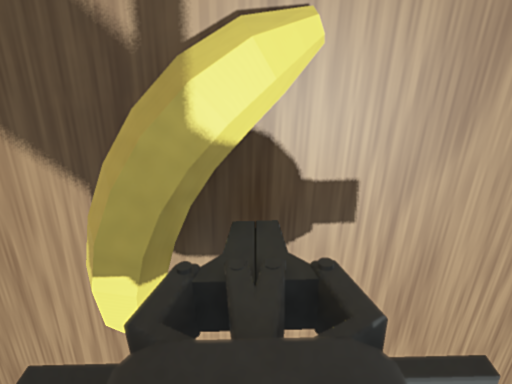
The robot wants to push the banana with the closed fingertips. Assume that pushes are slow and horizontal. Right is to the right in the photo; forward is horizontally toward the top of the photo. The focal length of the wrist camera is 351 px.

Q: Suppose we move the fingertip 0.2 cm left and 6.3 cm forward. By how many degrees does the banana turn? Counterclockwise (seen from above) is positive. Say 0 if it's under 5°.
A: 18
